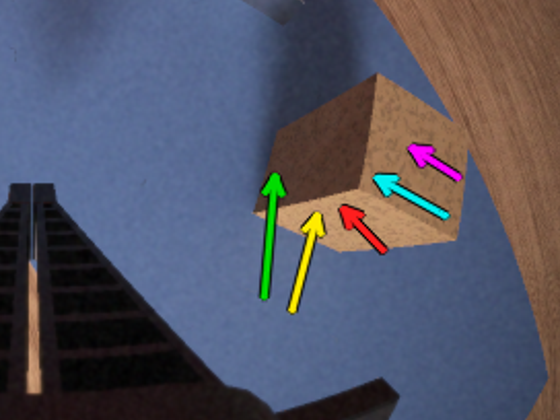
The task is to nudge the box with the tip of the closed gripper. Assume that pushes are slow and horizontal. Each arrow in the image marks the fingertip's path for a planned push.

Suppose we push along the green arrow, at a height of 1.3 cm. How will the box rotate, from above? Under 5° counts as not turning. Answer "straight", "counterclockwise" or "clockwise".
clockwise
